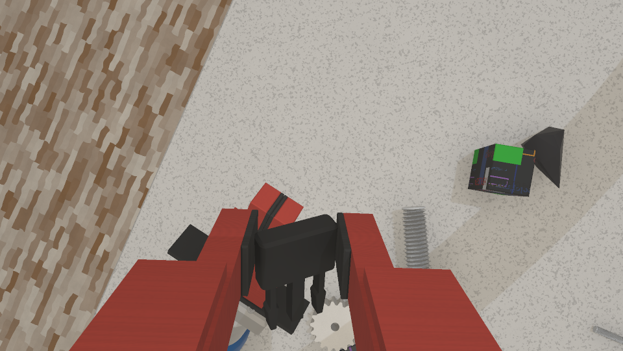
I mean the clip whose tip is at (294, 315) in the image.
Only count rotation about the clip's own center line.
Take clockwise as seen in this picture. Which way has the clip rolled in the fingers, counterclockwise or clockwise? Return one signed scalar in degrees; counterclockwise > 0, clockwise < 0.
26
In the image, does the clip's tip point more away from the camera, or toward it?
away
